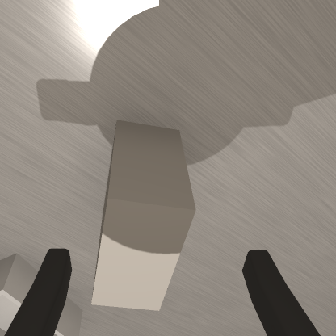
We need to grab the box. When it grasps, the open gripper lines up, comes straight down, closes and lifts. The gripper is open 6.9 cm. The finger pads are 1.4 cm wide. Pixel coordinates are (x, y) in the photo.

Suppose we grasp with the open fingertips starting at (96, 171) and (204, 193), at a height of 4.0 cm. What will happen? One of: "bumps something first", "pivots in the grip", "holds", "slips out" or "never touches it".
holds
